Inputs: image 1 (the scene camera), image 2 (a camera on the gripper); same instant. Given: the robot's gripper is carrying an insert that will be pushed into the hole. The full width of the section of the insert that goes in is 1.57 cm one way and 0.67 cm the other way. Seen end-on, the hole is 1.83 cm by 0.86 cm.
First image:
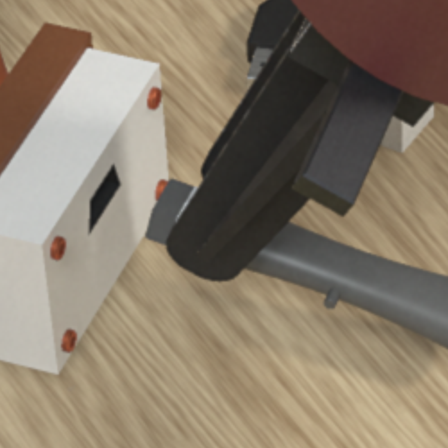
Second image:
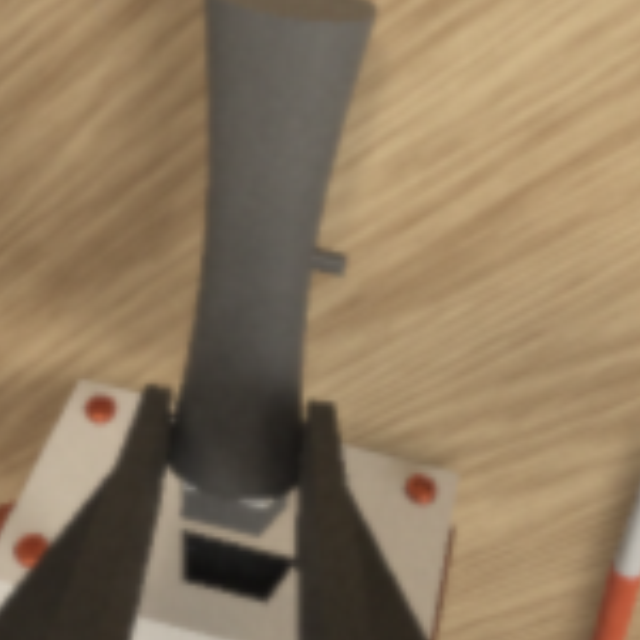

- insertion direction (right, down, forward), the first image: [-0.94, -0.23, 0.24]
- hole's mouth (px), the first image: (103, 195)
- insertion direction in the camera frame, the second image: [-0.12, 0.73, 0.67]
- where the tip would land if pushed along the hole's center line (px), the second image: (221, 563)
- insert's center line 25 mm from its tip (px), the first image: (265, 243)
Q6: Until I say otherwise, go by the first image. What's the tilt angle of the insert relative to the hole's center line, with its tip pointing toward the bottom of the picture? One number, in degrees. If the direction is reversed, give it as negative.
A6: -7
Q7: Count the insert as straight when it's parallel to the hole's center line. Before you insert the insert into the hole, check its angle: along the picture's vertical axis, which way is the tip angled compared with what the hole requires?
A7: Up
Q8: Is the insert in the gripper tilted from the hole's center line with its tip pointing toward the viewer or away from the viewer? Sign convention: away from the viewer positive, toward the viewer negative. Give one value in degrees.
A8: -9
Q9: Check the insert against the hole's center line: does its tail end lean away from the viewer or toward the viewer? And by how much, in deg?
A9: 9 deg away
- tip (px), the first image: (159, 204)
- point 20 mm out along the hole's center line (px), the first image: (187, 215)
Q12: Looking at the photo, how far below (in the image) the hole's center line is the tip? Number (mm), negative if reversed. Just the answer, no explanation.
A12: -1
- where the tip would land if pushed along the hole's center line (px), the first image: (106, 192)
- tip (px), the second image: (226, 512)
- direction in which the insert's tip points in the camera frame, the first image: [-0.93, -0.35, 0.08]
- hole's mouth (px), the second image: (232, 567)
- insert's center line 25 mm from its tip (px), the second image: (244, 369)
